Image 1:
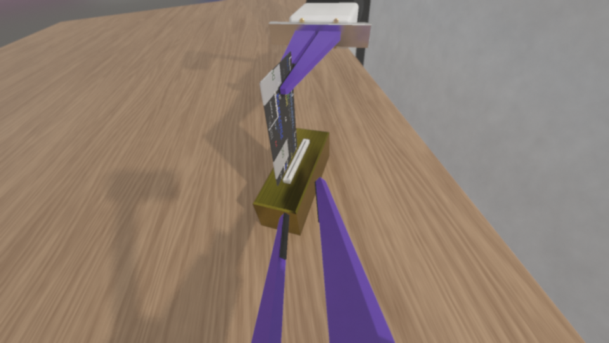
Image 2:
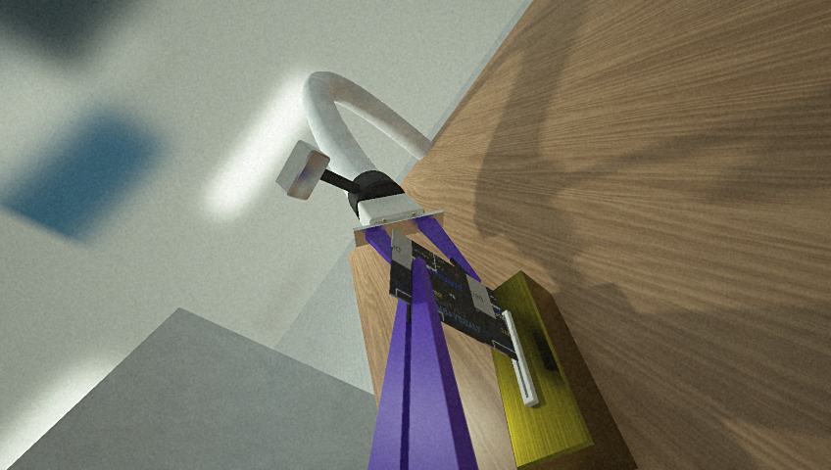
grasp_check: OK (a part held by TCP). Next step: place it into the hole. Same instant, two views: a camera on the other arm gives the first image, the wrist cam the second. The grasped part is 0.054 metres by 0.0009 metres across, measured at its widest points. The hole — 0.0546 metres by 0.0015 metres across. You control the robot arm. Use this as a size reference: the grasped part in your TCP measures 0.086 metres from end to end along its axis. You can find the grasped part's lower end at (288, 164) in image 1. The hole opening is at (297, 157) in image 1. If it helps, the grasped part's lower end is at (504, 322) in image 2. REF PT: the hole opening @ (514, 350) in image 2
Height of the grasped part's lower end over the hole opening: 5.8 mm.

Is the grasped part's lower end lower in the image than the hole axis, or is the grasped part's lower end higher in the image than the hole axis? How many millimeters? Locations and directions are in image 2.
higher, 11.2 mm

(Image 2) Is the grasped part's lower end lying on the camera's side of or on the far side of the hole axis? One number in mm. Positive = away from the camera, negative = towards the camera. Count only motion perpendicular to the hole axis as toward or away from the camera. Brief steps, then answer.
Image 2: tip at (504, 322), hole at (514, 350)
Image 1: tip at (288, 164), hole at (297, 157)
Let g be the gap along the axis, d the offset away from image 2's camera, and s the offset downward in image 2
s ≈ -11.2 mm
In image 2 it looks 12.4 mm out along the axis: 0.7 g + 0.71 d + 0.03 s = 12.4
In image 1 it looks -5.0 mm out along the axis: 0.74 g - 0.66 d + 0.11 s = -5.0
Solving: g = 5.8 mm, d = 12.2 mm
Answer: 12.2

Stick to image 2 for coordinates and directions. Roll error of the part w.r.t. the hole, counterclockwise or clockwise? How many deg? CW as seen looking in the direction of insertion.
counterclockwise, 2 degrees
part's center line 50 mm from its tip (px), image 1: (282, 115)
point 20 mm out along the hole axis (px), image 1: (294, 141)
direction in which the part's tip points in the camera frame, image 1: [0.04, 0.70, 0.71]
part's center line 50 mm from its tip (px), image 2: (443, 286)
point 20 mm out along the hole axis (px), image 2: (490, 336)
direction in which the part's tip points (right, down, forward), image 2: [0.79, 0.50, 0.36]
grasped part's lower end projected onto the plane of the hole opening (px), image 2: (510, 326)
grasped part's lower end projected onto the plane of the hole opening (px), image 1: (288, 169)

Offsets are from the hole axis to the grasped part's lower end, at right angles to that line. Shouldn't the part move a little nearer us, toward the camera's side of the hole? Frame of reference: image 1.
No

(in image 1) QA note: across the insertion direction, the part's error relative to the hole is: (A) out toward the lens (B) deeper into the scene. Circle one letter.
A

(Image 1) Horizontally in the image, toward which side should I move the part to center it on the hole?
The right.
